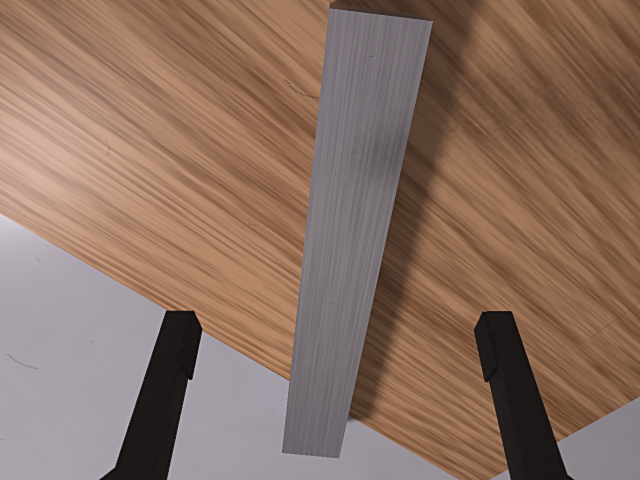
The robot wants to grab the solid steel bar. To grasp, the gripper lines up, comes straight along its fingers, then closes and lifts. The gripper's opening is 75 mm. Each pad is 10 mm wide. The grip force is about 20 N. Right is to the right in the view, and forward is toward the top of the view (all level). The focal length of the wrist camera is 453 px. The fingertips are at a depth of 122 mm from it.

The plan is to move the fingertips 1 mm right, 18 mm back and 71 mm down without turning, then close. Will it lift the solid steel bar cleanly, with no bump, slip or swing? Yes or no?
No
